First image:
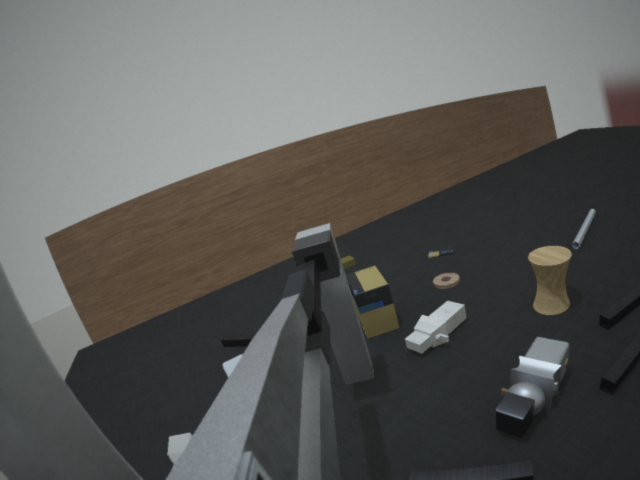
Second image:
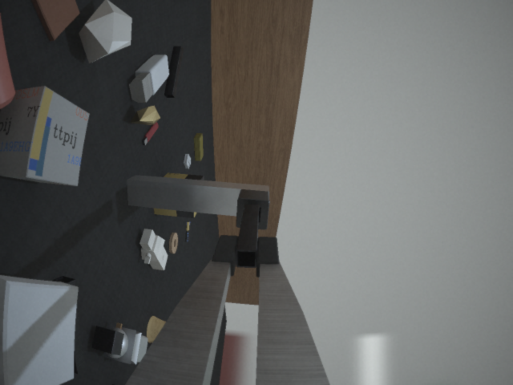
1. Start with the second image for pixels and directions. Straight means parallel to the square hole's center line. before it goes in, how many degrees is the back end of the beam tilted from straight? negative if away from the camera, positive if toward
-2°
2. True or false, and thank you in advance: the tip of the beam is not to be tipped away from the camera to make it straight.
False
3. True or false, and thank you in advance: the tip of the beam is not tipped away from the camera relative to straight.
True
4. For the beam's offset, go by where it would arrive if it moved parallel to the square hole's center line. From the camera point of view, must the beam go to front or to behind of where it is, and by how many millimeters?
To behind, 4.1 mm
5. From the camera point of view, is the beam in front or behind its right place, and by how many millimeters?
In front, 4.1 mm
